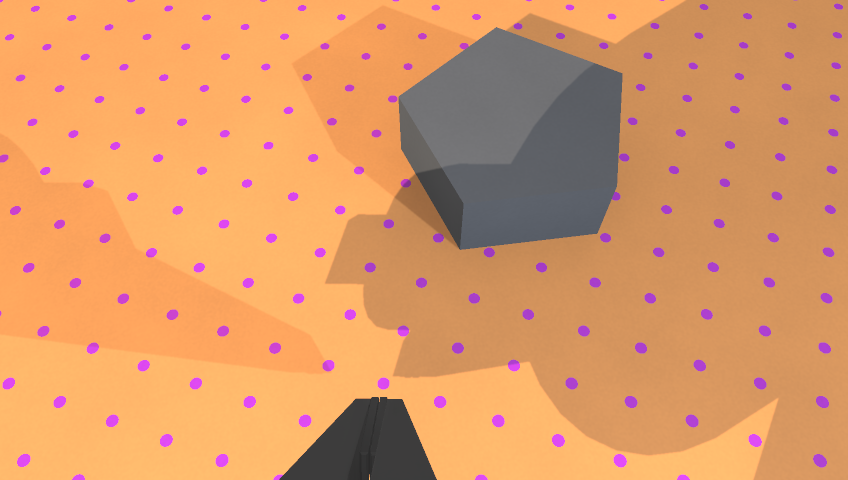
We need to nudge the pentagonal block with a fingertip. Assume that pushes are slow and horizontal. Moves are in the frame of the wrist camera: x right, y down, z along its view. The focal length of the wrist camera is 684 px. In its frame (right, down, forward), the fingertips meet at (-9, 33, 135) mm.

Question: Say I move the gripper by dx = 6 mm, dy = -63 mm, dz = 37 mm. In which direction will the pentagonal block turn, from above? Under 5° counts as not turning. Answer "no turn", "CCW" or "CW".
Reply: CW

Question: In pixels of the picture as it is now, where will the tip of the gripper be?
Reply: (412, 123)

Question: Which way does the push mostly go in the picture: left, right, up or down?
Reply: up

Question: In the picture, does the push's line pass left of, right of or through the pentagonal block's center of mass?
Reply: Left of it

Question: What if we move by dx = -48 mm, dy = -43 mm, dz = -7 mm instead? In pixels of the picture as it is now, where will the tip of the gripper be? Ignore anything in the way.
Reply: (122, 190)

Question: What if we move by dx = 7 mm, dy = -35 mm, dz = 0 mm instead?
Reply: (414, 231)
